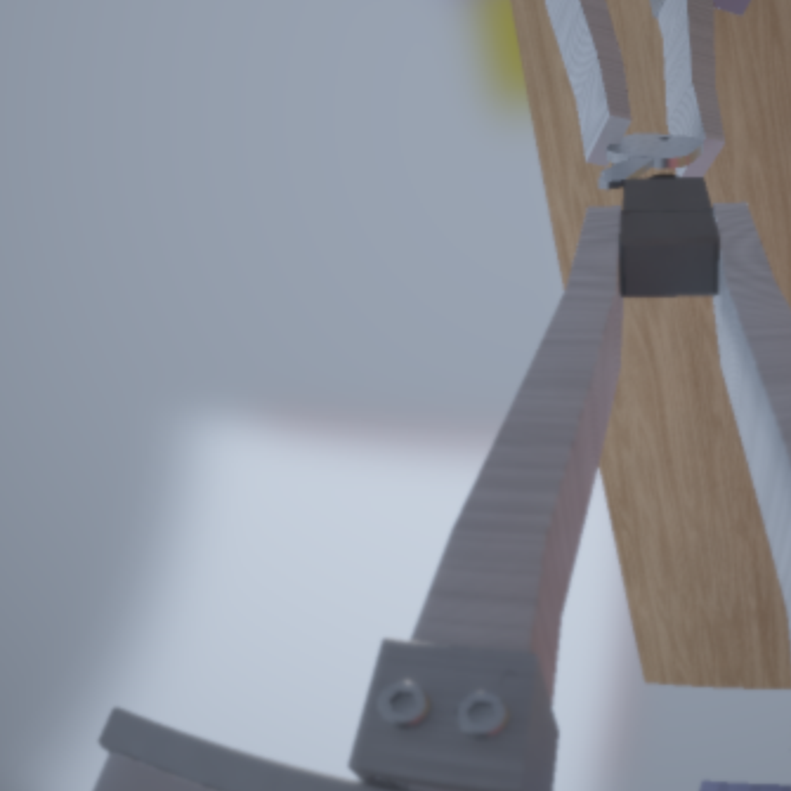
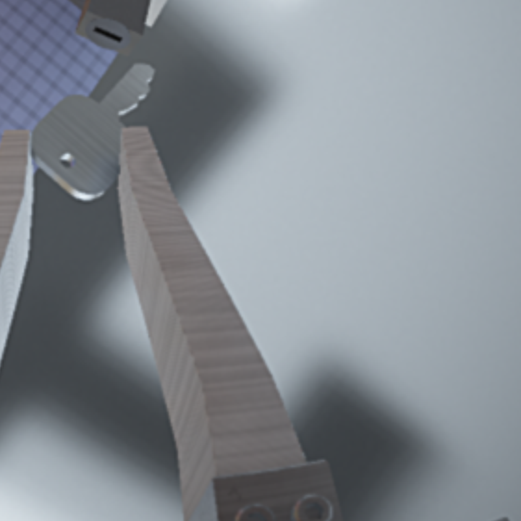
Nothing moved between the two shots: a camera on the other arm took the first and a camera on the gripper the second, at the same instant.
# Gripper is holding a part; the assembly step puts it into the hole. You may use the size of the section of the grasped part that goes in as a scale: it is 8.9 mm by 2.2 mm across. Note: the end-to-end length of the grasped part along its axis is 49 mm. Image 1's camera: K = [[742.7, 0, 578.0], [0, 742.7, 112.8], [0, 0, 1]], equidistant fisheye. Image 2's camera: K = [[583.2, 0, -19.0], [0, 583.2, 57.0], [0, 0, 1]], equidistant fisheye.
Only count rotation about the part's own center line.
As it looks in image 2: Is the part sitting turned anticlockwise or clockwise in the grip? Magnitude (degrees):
21.4° clockwise

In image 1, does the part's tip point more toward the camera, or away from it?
toward
